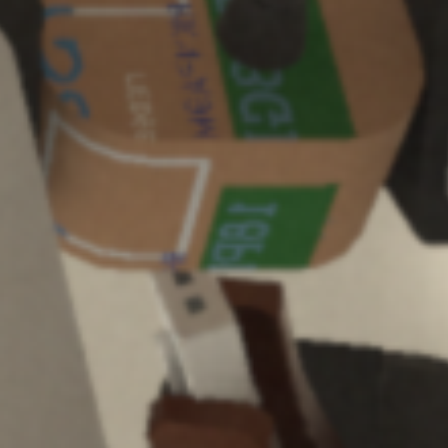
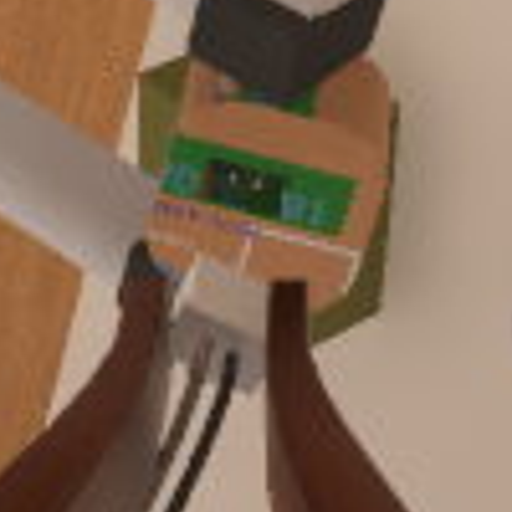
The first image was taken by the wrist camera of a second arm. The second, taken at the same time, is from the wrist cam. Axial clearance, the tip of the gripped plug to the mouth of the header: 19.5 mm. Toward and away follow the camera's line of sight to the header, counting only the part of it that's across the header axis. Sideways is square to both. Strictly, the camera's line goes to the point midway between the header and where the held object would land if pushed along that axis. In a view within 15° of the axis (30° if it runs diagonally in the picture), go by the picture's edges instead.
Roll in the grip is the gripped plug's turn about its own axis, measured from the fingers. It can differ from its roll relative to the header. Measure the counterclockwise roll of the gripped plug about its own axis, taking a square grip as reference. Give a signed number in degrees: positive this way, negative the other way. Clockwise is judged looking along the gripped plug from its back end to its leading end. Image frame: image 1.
-28
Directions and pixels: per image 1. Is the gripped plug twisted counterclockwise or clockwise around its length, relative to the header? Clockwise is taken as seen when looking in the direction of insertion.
clockwise
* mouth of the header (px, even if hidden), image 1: (222, 169)
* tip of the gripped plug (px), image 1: (188, 290)
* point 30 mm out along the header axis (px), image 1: (171, 346)
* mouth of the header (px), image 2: (244, 188)
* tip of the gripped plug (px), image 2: (225, 289)
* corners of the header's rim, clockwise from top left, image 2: (209, 156), (291, 178), (278, 219), (197, 198)
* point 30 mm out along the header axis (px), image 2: (214, 352)
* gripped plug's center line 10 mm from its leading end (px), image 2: (221, 326)
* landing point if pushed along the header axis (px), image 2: (244, 187)
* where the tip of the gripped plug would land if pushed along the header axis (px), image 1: (223, 169)
